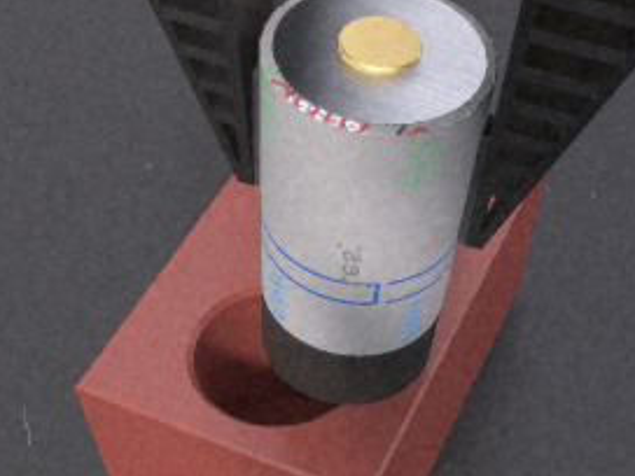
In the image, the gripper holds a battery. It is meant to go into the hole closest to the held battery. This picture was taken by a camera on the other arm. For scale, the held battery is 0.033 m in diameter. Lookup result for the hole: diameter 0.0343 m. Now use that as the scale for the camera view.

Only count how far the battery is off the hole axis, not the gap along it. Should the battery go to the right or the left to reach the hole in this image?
The left

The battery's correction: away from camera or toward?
Away from the camera.

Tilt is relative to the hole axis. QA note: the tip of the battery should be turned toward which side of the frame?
Right

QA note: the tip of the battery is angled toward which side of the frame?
Left

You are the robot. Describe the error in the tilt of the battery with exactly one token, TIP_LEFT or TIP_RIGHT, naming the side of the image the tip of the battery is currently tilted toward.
TIP_LEFT
